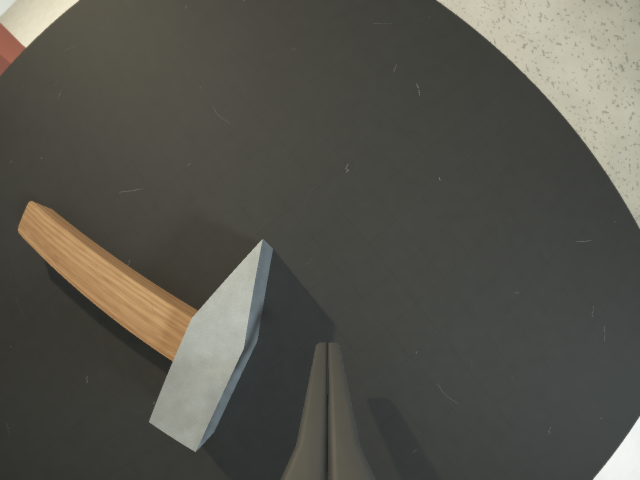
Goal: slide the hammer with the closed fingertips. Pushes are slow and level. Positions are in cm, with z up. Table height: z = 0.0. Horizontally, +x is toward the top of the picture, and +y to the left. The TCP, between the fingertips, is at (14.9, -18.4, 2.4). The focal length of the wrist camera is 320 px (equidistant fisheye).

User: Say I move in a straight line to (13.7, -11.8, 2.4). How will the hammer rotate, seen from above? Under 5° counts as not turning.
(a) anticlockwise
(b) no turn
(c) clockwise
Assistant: b

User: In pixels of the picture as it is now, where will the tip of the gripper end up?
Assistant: (195, 362)
